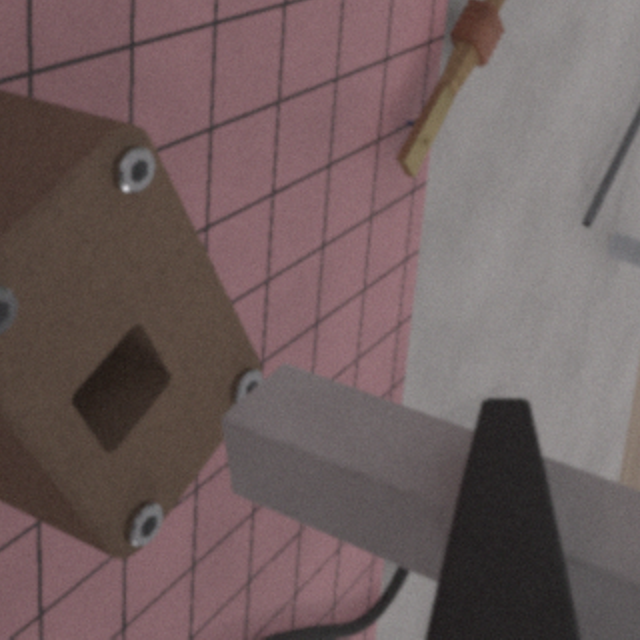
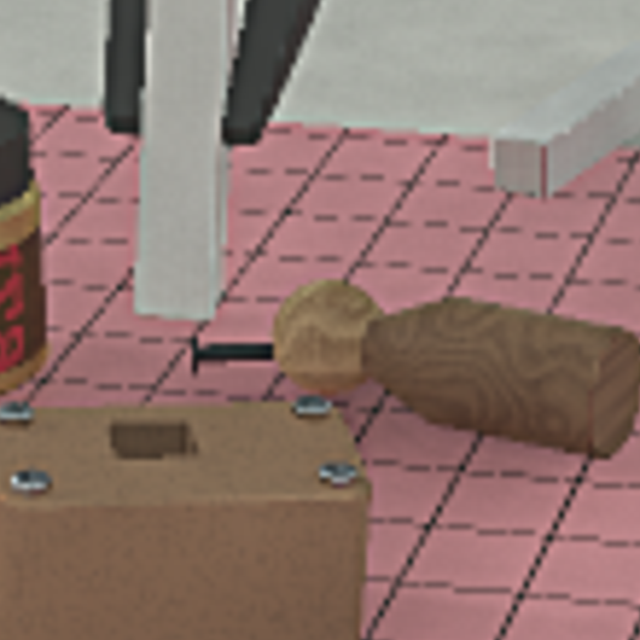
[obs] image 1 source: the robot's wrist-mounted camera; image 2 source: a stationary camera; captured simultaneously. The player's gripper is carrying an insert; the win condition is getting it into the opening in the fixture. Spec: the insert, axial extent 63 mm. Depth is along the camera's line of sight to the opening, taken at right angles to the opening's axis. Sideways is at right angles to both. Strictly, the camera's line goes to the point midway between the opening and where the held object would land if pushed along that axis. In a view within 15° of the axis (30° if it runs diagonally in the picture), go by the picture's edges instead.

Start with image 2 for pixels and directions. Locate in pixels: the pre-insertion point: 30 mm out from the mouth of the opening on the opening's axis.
(162, 266)

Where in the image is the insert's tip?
(177, 305)

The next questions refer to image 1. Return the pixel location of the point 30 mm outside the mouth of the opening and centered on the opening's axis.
(298, 459)

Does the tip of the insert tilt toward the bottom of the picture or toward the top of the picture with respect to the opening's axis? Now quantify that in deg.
0 deg

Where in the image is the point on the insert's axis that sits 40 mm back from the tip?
(536, 537)

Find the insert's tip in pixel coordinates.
(256, 425)

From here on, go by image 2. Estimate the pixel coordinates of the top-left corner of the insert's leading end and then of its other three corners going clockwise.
(149, 288), (218, 296), (206, 322), (136, 315)

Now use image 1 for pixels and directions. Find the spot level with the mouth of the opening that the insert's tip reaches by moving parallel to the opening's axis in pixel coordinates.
(120, 371)

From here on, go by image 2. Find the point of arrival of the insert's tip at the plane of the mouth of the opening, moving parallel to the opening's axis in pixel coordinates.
(170, 441)

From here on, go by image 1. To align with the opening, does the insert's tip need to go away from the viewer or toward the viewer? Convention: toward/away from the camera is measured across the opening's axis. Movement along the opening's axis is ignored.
away

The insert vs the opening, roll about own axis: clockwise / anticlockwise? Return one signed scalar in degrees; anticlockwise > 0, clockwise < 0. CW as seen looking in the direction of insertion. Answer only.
-18

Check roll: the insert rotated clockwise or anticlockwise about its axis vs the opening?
clockwise

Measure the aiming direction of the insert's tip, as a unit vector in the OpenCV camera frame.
[-0.88, -0.19, 0.43]

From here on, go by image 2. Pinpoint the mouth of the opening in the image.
(153, 439)

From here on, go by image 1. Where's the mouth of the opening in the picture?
(124, 388)

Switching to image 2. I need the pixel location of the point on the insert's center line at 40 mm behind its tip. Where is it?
(190, 68)
